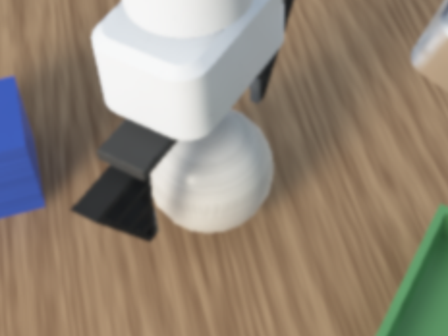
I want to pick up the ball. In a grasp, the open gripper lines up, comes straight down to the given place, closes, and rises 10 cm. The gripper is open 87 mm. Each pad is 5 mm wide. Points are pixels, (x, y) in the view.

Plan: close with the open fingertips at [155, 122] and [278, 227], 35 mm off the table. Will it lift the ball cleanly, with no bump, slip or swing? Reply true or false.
true
